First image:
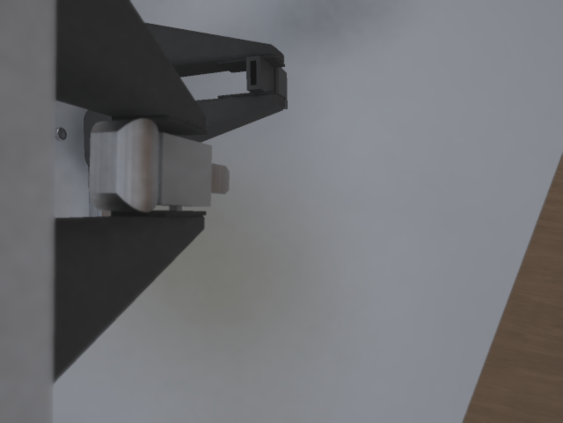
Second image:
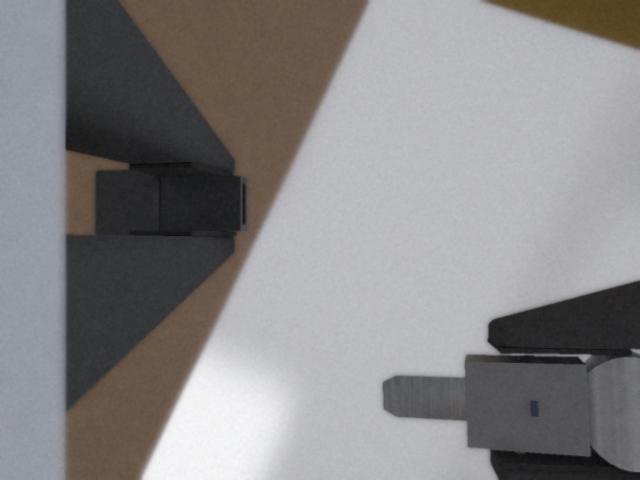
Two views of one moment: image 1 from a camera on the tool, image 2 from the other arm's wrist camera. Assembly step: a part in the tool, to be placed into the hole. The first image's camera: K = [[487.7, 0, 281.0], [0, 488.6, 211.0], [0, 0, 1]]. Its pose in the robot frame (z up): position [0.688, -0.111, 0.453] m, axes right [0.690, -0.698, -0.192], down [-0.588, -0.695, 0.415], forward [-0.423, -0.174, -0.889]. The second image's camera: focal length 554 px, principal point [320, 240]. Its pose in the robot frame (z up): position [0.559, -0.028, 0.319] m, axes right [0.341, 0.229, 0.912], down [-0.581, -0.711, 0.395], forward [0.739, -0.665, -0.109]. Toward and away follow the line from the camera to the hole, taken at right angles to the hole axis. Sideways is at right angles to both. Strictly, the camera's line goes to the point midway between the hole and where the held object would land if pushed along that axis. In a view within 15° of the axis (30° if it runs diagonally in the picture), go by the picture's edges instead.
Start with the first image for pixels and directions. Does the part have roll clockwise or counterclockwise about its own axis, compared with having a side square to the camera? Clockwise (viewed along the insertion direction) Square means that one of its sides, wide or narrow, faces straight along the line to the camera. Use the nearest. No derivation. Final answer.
Counterclockwise
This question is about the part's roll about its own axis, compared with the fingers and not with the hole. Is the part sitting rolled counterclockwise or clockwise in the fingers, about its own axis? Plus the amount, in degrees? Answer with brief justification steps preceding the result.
Across its tip, its midline runs from [227, 190] to [227, 171]
Square in the fingers, that would run from [227, 190] to [227, 171]
So it's rolled about 0°
=> 0 degrees
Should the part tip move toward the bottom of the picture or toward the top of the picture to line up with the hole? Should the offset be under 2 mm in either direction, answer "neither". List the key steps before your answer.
Tip at [227, 180], hole at [253, 72]
Gap along the axis ≈ 27.6 mm
Pushed straight in, it lands at [257, 184]
Its miss has a component of 99.5 px toward the bottom of the picture
Scale that way ≈ 3.02 px/mm
Offset = 99.5 / 3.02 = 32.9 mm
=> Up
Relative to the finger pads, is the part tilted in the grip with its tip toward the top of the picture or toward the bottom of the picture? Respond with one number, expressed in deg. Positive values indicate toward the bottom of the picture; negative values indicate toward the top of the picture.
1
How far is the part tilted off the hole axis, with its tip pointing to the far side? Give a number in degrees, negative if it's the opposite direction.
-8
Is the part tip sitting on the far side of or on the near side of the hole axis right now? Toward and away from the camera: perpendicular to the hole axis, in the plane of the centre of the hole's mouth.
Near side
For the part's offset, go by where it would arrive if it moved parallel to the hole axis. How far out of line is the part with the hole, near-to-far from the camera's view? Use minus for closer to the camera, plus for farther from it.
-17.0 mm
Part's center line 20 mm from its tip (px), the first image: [187, 174]
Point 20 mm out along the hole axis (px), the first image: [231, 55]
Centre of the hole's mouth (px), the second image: [244, 204]
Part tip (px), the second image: [382, 395]
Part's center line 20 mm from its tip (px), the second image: [491, 400]
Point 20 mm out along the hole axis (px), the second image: [343, 203]
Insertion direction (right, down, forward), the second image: [-0.99, 0.00, 0.17]
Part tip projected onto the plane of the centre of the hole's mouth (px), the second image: [245, 388]
